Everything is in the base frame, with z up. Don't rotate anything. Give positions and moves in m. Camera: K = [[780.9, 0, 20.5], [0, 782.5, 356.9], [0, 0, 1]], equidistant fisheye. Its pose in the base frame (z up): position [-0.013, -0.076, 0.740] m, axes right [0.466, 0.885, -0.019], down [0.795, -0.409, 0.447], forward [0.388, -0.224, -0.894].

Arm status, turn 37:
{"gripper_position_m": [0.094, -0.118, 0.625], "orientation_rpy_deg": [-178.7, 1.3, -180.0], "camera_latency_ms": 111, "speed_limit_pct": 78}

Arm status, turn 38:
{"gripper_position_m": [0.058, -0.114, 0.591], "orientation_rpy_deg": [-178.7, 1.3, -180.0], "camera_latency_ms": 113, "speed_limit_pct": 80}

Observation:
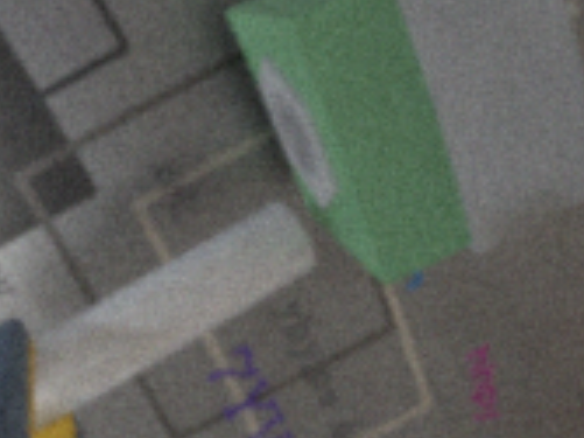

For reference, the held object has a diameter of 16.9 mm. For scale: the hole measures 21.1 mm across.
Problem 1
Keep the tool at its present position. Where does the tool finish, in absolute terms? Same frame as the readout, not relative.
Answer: [0.058, -0.114, 0.591]
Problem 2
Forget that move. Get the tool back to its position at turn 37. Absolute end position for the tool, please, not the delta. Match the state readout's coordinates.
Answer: [0.094, -0.118, 0.625]
